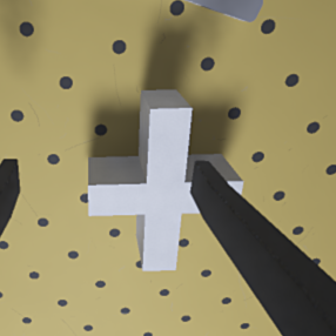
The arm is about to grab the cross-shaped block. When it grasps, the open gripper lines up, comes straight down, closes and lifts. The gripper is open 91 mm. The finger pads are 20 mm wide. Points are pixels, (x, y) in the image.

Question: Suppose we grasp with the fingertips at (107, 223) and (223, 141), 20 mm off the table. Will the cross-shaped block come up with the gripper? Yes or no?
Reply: Yes
